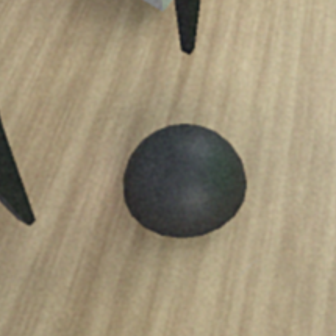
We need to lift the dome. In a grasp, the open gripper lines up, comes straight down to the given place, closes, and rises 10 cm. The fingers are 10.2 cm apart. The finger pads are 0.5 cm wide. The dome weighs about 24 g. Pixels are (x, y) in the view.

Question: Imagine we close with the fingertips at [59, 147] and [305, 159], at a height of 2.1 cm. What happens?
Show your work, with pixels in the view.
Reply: Way in: clear.
The fingers overlap it by 0.6 cm from their tips.
They meet a corner or a slope.
That's too steep for friction to hold.
Answer: It slips out of the fingers as they lift.
